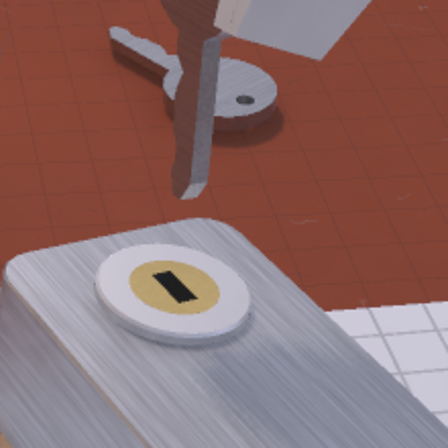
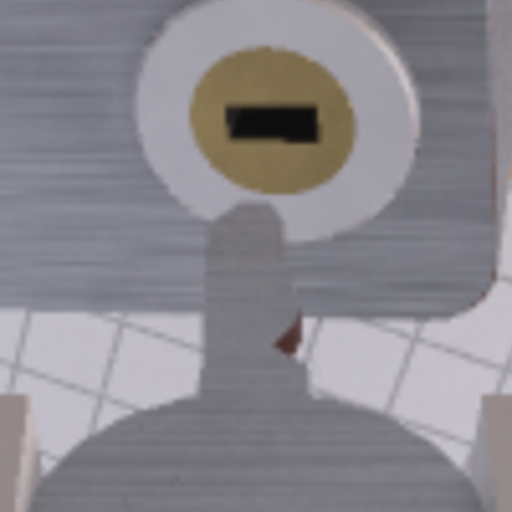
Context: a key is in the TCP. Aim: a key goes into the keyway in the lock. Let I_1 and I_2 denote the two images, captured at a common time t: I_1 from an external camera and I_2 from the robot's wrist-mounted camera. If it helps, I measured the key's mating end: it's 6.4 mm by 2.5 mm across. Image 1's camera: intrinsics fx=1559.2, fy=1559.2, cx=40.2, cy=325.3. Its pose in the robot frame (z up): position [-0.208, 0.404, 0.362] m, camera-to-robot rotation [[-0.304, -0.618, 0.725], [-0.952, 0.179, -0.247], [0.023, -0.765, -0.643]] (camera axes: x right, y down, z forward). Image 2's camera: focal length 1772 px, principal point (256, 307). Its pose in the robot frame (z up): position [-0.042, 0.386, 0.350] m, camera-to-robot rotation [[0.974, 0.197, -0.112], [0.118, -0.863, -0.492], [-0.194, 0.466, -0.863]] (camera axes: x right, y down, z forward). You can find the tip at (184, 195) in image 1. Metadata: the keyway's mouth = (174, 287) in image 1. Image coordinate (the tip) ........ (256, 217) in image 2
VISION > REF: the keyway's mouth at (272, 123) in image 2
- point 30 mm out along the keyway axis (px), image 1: (217, 89)
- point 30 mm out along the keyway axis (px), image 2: (183, 366)
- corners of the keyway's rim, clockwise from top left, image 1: (151, 275), (170, 270), (198, 299), (178, 303)
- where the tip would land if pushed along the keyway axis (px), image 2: (290, 118)

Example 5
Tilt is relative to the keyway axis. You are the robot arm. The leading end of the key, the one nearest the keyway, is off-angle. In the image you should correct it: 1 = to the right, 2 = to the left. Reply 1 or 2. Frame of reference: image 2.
1

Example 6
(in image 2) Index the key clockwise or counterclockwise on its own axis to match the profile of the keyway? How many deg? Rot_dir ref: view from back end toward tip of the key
counterclockwise, 6°

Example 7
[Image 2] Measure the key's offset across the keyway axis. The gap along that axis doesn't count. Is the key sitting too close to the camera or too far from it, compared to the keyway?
Too close

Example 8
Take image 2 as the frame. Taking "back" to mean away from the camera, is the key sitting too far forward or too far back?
too far forward
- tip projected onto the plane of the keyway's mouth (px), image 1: (166, 281)
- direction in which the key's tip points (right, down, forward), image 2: [0.00, -0.57, 0.82]

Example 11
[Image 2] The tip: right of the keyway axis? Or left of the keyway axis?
right

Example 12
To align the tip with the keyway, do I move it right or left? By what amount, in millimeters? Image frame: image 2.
left, 1.1 mm

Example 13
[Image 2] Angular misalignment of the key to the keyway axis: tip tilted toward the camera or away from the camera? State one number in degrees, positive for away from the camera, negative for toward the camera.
4

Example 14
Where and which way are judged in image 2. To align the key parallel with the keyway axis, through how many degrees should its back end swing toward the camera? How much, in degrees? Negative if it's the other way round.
-4
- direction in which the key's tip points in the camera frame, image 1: [-0.04, 0.89, 0.46]
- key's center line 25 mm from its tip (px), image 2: (256, 455)
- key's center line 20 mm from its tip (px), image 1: (198, 46)
